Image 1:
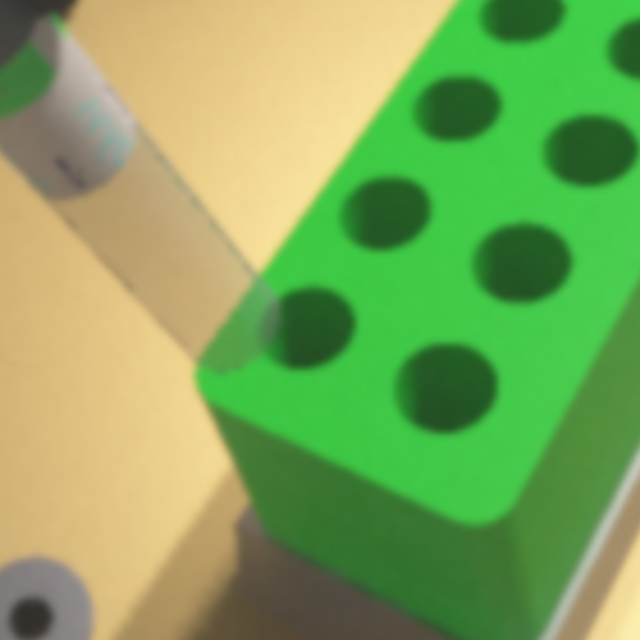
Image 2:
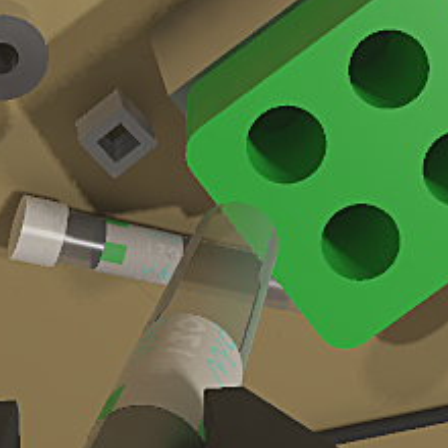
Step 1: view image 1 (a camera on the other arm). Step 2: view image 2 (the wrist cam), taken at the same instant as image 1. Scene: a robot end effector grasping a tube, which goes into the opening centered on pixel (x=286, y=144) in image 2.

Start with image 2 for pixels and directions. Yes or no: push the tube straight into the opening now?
No. Tilt the tube's back end 11 degrees right, pivoting on its leading end. Move the tube 14 mm right and 10 mm closer to the camera. Then slide it straight in.

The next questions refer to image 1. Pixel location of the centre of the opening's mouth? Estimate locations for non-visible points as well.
[306, 327]

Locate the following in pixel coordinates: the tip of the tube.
[233, 327]

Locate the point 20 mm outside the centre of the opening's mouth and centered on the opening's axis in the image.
[282, 259]

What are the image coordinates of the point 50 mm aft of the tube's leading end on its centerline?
[81, 149]

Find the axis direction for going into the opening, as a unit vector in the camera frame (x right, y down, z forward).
[0.24, 0.67, 0.70]

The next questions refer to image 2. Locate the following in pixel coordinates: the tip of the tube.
[237, 240]

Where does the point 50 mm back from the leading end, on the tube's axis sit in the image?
[187, 366]

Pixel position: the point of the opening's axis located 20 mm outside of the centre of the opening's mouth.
[295, 171]

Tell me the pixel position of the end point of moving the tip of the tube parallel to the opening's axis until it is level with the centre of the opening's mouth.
[232, 200]

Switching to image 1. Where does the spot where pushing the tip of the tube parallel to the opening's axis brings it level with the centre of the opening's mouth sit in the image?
[268, 409]
